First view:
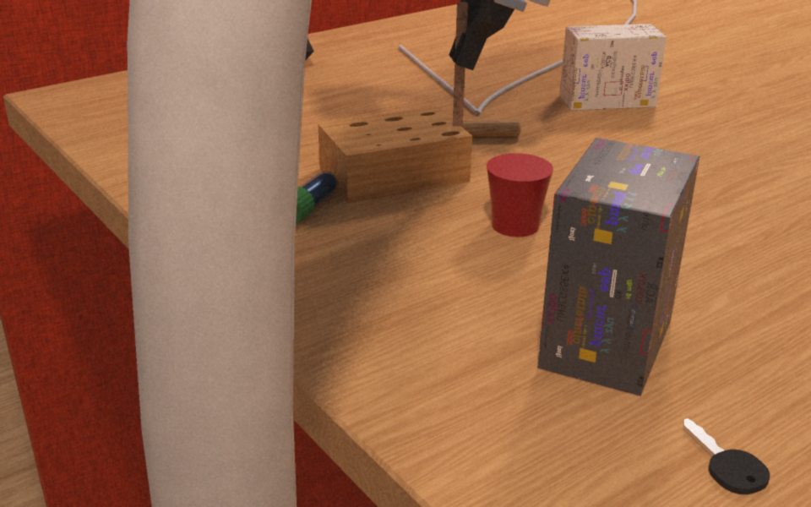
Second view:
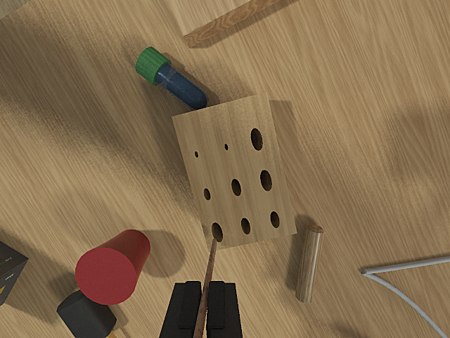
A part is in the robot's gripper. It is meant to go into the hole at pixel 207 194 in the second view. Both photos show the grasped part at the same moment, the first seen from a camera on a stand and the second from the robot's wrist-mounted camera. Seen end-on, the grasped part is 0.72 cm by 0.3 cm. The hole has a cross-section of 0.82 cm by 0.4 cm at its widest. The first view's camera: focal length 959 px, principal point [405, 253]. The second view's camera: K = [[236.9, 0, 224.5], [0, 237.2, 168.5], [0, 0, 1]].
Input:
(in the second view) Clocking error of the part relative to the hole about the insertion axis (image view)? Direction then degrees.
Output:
CW 14 deg
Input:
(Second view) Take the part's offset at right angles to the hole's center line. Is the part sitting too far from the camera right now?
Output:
Yes
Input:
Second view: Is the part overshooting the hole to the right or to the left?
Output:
right
